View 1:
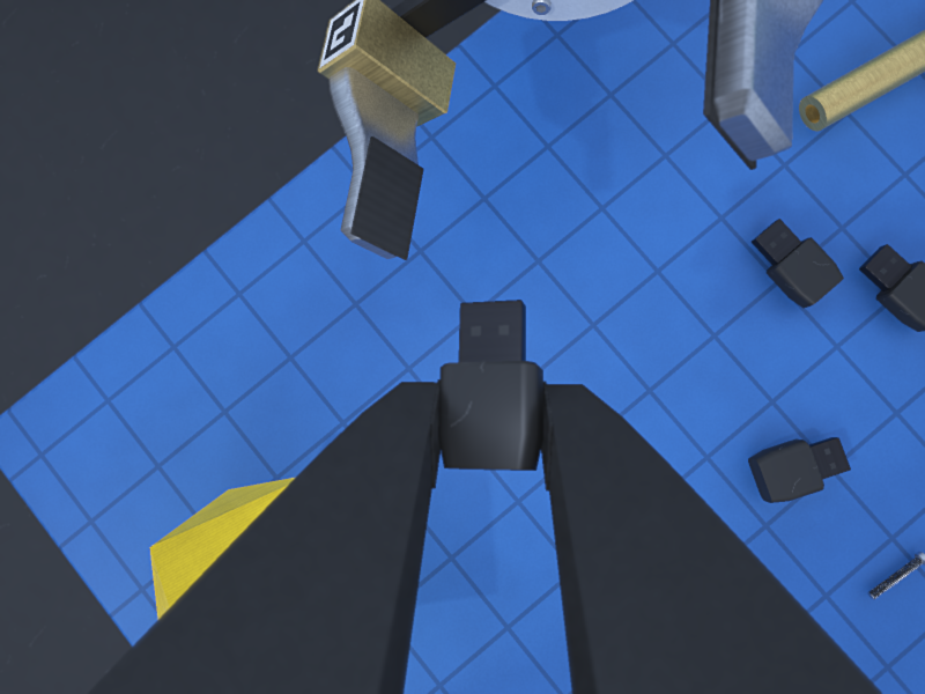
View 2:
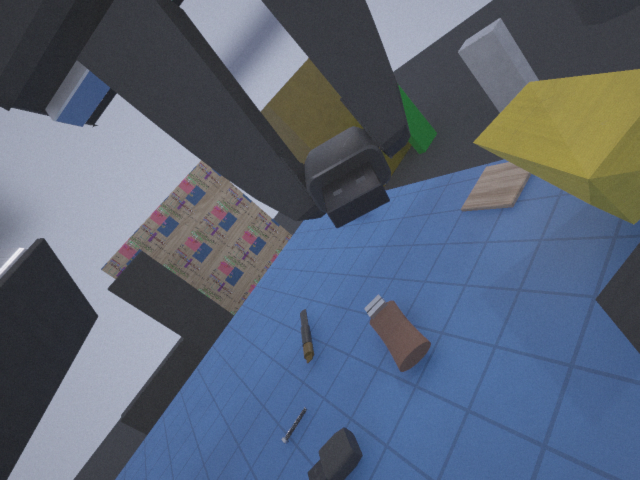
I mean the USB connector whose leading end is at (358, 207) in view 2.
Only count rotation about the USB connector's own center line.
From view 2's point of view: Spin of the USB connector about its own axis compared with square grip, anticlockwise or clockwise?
Clockwise
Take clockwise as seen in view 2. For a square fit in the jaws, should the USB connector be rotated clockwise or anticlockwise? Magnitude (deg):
14 degrees anticlockwise
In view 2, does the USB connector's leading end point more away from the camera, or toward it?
Toward
